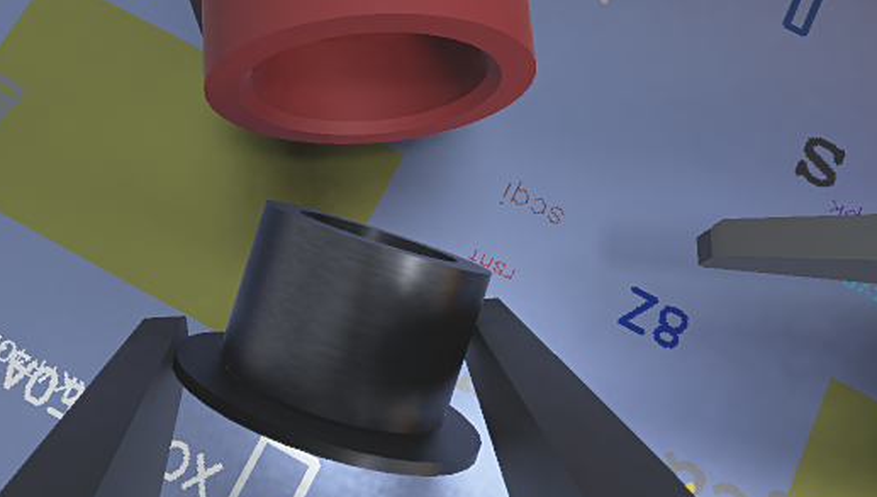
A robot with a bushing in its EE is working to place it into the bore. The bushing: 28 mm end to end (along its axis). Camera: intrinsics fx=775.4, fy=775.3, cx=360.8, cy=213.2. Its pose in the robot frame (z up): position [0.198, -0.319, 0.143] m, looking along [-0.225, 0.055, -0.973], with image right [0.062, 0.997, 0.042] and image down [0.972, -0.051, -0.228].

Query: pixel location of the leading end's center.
(378, 235)
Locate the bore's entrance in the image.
(370, 91)
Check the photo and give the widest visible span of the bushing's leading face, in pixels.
237 px
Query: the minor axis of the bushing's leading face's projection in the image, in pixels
17 px
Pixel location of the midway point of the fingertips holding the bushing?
(324, 325)
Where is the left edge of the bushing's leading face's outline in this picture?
(267, 200)
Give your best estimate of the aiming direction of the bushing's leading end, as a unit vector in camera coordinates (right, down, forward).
[0.30, -0.95, -0.05]
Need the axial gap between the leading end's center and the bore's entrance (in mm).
24.8 mm
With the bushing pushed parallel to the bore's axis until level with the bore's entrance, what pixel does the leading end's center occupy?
(369, 91)
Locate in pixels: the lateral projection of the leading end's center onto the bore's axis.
(380, 236)
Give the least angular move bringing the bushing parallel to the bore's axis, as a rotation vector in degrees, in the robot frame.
[0, -16, 21]
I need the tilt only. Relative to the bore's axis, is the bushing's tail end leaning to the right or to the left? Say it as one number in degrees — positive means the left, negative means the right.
+21.5
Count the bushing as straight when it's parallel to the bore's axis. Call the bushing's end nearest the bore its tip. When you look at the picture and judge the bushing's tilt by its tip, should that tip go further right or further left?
The tip should go further left.
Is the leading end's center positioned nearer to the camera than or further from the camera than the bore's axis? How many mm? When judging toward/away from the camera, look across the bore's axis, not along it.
Nearer, 0.3 mm
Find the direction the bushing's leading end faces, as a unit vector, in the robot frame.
[-0.90, 0.35, 0.28]
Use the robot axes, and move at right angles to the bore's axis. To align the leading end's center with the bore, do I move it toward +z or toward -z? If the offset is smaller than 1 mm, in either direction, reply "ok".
ok
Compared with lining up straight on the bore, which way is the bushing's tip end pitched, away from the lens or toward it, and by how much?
Toward the lens, 15.5°
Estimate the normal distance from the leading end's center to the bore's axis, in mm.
0.3 mm
